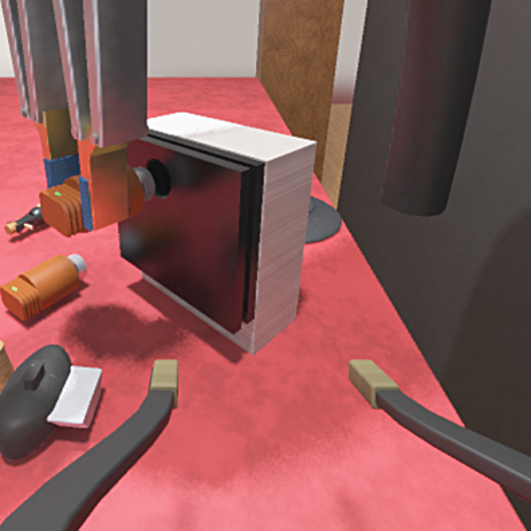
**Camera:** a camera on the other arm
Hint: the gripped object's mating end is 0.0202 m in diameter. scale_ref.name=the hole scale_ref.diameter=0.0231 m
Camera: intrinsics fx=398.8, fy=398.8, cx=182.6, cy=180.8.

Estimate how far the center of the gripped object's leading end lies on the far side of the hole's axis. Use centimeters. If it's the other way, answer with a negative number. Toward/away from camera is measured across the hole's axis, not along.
+0.06
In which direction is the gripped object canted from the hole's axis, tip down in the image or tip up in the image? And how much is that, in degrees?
0°
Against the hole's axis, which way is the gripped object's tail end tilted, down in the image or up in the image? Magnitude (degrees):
0°
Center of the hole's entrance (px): (157, 178)
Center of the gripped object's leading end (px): (144, 183)
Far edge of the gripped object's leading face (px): (136, 186)
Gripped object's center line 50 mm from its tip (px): (66, 209)
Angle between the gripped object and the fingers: 90°
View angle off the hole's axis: 54°
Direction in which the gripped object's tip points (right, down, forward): [0.73, -0.26, 0.63]
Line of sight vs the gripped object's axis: 56°
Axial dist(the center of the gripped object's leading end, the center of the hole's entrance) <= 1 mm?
No
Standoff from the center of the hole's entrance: 0.92 cm
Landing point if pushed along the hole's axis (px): (156, 179)
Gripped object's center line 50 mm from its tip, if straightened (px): (66, 209)
